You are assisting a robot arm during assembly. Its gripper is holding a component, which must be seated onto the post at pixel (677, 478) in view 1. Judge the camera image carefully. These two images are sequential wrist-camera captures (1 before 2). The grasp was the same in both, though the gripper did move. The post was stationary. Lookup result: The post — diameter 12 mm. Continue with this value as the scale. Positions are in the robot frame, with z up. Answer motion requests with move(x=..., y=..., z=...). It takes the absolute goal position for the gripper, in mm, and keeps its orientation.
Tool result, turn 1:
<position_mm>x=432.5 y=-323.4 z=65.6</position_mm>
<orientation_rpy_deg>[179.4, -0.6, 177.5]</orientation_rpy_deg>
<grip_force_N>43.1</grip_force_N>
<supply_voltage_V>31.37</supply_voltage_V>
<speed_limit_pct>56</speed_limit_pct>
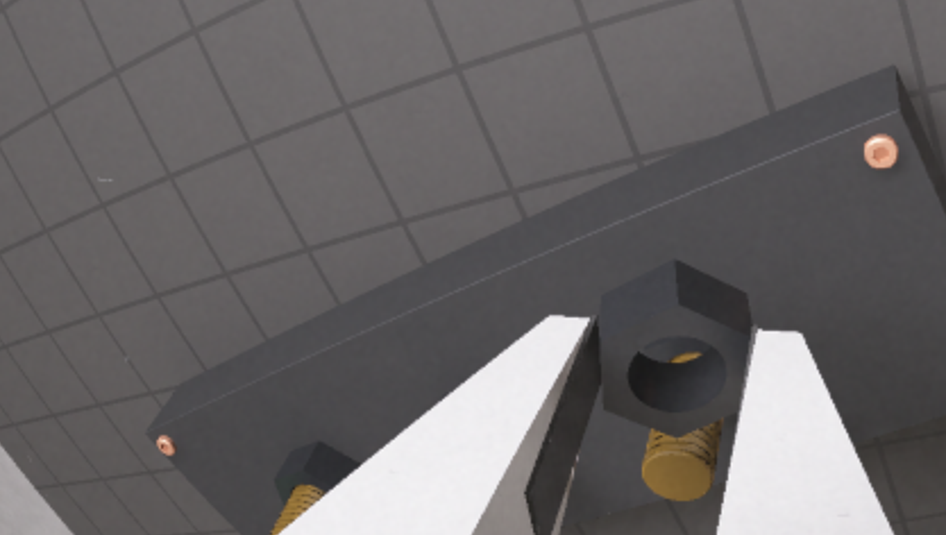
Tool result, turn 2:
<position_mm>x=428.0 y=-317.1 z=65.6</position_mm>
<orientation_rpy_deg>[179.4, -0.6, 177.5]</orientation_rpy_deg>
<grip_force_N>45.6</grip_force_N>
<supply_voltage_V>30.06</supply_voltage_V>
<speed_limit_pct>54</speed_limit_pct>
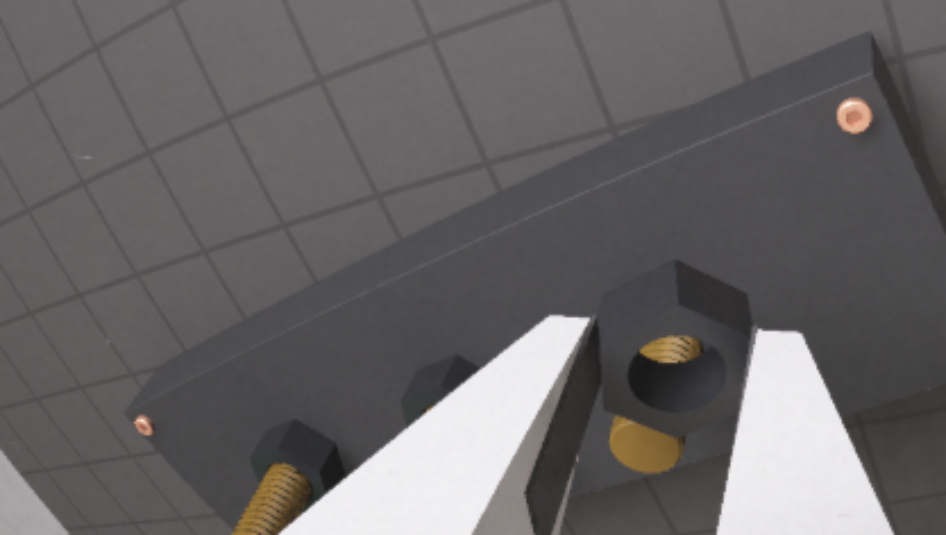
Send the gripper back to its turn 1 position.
move(x=432.5, y=-323.4, z=65.6)
